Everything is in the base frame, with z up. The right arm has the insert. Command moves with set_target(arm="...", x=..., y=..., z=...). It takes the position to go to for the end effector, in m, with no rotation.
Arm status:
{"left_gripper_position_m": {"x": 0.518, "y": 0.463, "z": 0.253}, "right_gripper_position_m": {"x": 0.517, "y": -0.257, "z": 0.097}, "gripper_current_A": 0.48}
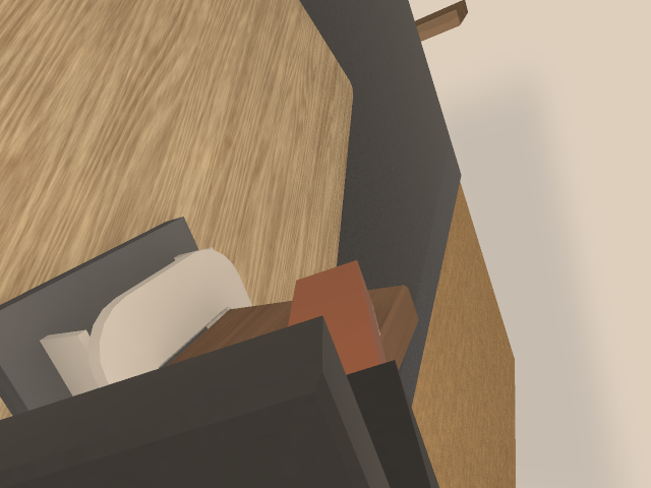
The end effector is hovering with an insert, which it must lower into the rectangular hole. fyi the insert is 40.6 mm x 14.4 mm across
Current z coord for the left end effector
0.253

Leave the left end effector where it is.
set_target(arm="left", x=0.518, y=0.463, z=0.253)
